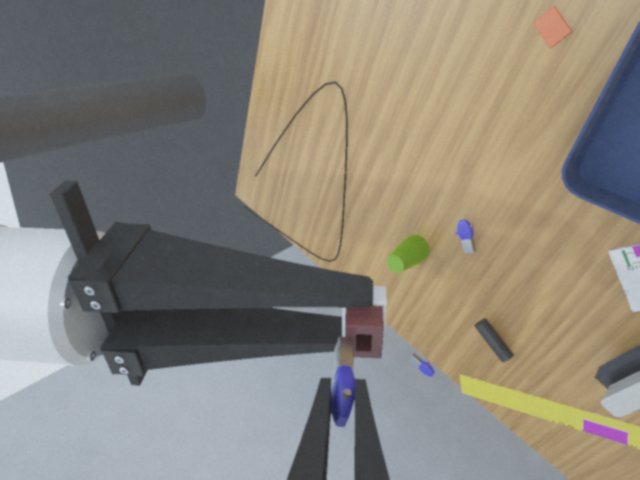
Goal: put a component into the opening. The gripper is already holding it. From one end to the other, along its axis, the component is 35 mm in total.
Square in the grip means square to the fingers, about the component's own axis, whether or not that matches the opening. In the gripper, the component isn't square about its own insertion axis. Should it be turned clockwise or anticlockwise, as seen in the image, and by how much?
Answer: anticlockwise, 12°

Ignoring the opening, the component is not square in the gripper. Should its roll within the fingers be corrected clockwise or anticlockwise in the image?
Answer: Anticlockwise

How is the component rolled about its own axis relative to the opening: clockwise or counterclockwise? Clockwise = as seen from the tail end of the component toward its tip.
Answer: clockwise

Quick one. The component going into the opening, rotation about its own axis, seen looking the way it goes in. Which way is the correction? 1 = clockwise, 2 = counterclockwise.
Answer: 2

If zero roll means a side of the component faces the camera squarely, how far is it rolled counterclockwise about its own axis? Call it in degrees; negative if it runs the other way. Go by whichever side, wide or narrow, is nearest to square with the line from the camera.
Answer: -11

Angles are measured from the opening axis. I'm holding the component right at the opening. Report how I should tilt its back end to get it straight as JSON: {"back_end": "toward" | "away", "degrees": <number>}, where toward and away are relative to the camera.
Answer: {"back_end": "toward", "degrees": 5}

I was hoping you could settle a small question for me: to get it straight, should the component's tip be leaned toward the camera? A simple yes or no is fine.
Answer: No

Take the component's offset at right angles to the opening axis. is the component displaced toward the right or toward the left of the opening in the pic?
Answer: toward the left

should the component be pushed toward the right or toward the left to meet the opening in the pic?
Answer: toward the right
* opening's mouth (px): (363, 343)
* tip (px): (344, 343)
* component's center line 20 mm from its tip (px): (342, 386)
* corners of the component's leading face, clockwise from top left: (339, 335), (353, 338), (348, 351), (334, 349)
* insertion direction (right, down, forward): [0.08, -0.58, 0.81]
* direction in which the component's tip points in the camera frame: [0.07, -0.66, 0.75]
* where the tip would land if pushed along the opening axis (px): (344, 342)
